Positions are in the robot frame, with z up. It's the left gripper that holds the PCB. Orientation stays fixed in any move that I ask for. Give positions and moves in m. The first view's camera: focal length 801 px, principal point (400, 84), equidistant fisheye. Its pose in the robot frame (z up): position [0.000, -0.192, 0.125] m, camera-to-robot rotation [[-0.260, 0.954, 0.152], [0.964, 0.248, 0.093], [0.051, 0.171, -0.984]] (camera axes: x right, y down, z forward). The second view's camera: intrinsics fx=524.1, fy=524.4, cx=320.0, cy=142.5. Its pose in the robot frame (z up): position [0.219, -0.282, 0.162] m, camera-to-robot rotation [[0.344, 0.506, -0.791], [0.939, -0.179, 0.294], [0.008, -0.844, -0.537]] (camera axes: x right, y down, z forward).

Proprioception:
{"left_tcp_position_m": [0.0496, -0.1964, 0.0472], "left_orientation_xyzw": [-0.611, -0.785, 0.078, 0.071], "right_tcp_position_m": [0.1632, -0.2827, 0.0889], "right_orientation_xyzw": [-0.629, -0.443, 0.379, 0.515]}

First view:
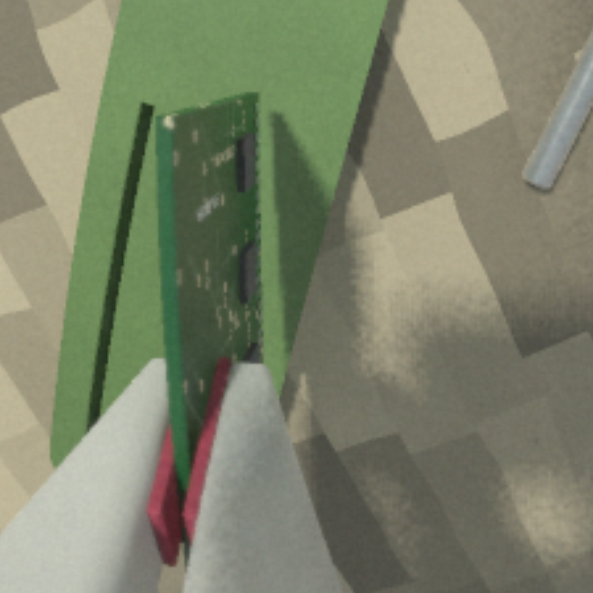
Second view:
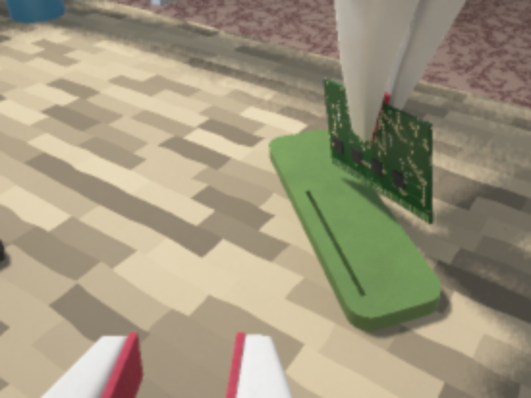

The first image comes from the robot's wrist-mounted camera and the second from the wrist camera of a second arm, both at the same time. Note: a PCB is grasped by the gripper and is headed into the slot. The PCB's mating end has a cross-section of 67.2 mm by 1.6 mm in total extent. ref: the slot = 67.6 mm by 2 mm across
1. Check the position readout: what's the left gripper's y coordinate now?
-0.1964
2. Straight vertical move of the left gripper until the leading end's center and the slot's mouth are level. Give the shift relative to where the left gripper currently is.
[0.0000, 0.0000, -0.0121]
